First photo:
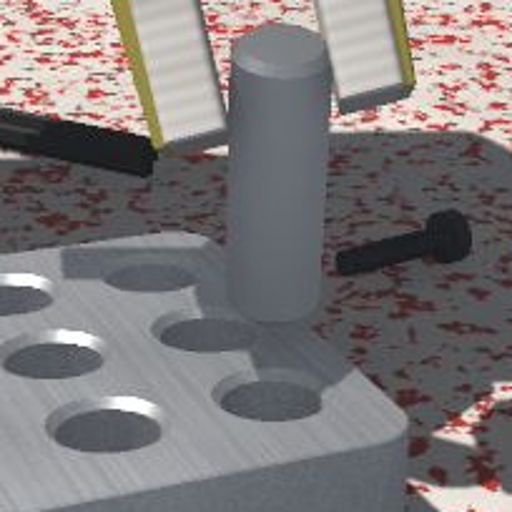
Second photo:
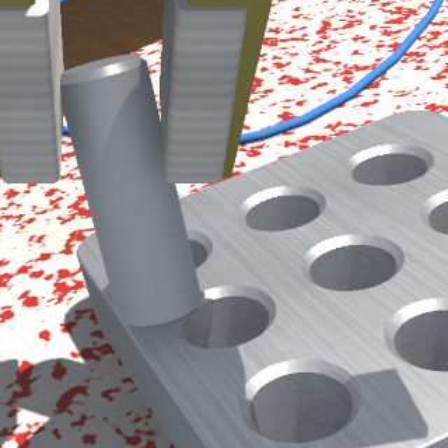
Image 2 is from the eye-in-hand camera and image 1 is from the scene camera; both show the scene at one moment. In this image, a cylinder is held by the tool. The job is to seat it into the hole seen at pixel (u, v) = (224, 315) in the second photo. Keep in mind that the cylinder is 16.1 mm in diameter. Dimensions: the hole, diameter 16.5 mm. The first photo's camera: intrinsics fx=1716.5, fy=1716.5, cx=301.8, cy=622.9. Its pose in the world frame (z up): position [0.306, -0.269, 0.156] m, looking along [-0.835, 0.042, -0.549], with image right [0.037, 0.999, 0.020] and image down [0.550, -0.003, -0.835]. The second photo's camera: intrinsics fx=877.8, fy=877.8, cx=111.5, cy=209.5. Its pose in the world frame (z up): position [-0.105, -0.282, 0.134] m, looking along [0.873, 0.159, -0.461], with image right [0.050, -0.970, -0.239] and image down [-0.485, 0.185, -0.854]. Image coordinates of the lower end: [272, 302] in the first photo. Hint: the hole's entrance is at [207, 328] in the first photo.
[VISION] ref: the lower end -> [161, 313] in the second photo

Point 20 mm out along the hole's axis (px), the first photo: [206, 216]
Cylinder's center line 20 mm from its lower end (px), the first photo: [276, 200]
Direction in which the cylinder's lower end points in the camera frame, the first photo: [-0.05, 0.70, 0.72]
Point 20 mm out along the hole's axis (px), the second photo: [203, 225]
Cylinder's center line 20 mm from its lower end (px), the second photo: [136, 212]
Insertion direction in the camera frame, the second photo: [0.24, 0.85, 0.46]
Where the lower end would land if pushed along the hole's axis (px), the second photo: [166, 331]
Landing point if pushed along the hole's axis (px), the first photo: [271, 324]

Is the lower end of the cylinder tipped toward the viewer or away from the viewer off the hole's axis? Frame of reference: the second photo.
Toward

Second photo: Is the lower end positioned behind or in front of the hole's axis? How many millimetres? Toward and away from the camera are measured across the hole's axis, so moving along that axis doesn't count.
0.6 mm in front

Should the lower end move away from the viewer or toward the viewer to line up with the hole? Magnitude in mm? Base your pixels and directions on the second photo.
0.6 mm away

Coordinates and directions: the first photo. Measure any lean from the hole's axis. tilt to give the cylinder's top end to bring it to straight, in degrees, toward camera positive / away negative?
-12.4°

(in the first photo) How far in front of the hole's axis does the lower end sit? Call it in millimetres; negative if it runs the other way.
-1.9

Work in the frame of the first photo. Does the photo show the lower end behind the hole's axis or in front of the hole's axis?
Behind
